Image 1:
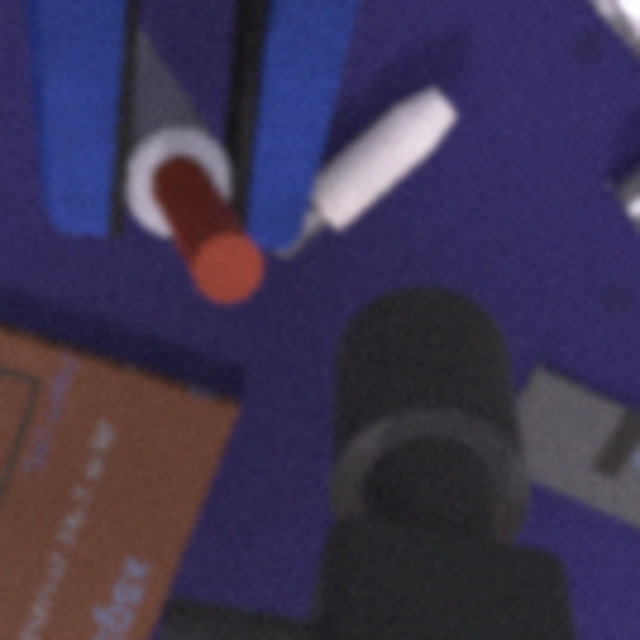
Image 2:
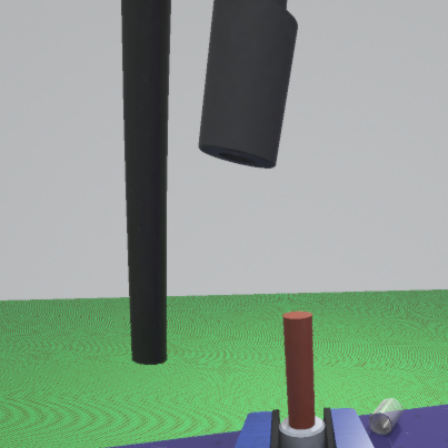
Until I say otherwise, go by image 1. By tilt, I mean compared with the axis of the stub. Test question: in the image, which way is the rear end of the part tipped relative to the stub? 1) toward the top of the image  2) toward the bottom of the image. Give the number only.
2
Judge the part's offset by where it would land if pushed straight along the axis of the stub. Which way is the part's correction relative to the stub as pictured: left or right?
Left
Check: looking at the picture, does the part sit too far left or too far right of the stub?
Too far right
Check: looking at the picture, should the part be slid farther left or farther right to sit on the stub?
Farther left
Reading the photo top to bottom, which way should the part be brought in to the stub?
Toward the bottom
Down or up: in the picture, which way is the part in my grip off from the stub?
up
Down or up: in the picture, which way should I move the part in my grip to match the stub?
down
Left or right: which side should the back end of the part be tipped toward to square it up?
Right
